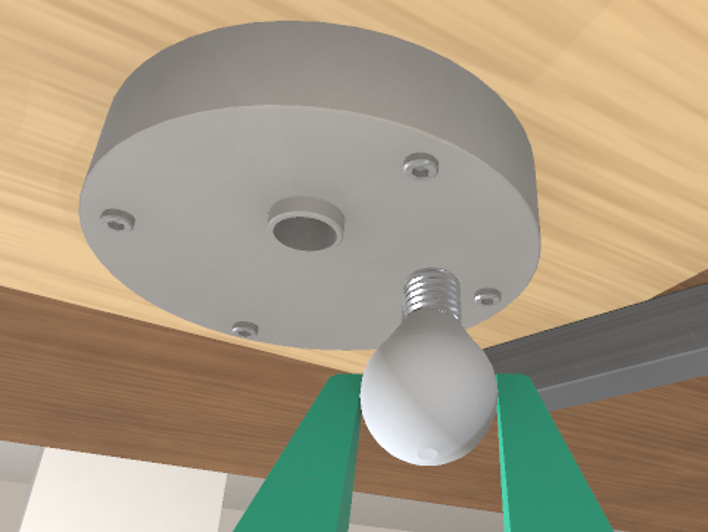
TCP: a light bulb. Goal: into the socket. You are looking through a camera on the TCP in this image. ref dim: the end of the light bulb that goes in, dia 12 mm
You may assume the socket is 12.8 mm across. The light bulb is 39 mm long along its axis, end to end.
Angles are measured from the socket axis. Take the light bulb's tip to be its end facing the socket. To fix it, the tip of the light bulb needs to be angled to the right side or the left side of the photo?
It needs to be angled to the left side.

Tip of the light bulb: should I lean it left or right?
Left.

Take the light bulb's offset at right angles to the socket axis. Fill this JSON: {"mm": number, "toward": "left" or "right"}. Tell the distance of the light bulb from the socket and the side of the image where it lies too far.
{"mm": 26.6, "toward": "right"}

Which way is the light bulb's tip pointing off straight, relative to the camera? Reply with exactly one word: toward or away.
away

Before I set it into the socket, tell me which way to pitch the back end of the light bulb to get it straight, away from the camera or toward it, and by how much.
Away from the camera by 15°

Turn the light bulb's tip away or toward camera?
toward

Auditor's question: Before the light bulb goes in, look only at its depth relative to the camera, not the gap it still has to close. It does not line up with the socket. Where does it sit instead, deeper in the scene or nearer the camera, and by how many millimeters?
Deeper in the scene, 4.8 mm

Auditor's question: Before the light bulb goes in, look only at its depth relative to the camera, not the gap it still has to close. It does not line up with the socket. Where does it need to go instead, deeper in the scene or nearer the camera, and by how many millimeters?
Nearer the camera, 4.8 mm

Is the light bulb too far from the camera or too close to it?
Too far from the camera, by 4.8 mm.
